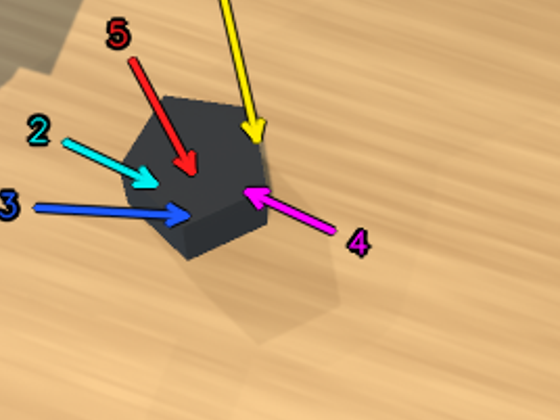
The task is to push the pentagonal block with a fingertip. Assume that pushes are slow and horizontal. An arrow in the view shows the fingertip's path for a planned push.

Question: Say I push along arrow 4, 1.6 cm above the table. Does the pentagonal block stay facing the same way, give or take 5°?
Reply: Yes.

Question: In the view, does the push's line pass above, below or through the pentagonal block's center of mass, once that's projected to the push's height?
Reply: Through it
